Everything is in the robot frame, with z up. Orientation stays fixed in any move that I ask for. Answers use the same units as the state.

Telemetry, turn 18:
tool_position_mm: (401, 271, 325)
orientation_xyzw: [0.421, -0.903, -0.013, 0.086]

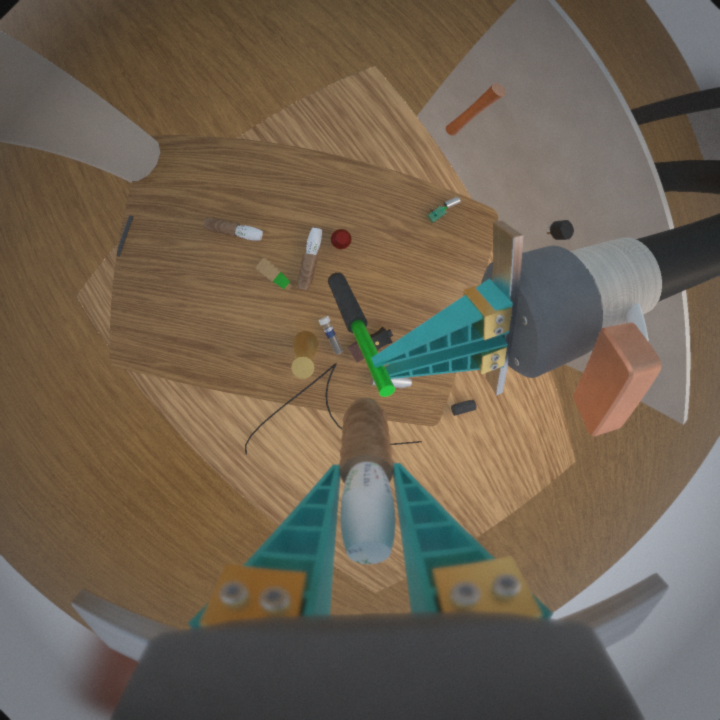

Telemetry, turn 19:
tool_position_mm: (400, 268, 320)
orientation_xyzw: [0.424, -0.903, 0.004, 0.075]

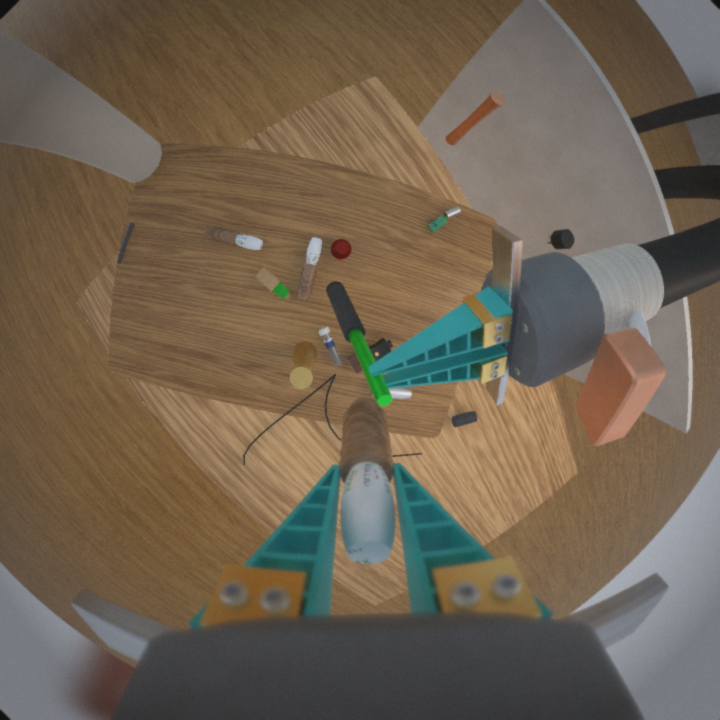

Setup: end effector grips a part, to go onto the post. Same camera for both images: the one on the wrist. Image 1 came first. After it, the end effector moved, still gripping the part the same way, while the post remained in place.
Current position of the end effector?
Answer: (400, 268, 320)
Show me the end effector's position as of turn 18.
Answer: (401, 271, 325)
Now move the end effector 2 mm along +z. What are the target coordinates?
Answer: (400, 268, 322)
